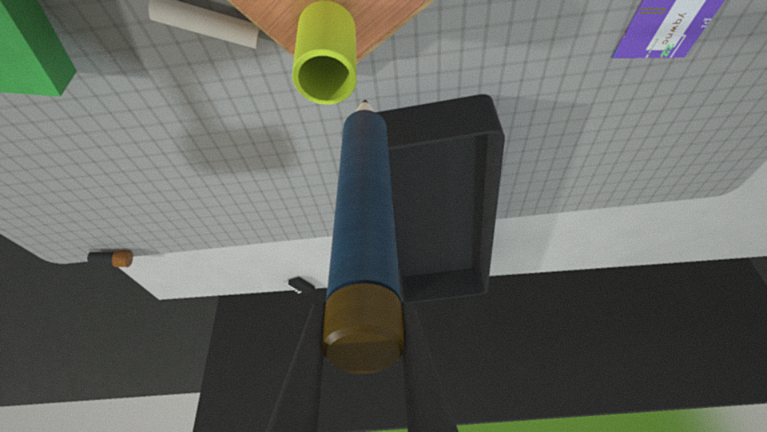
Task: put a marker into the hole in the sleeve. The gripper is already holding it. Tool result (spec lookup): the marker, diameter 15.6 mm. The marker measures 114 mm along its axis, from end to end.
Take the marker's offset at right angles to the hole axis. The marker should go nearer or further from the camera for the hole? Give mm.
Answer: Nearer, 2 mm.
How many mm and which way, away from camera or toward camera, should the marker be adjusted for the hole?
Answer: 2 mm toward the camera.
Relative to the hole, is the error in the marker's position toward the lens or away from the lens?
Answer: Away from the lens
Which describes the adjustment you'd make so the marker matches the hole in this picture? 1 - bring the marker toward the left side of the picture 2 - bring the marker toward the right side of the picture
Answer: 1
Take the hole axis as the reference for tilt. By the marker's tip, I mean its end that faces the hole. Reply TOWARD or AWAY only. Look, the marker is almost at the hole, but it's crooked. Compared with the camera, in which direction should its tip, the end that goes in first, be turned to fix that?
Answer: TOWARD
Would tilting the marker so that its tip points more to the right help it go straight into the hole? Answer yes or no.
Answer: no
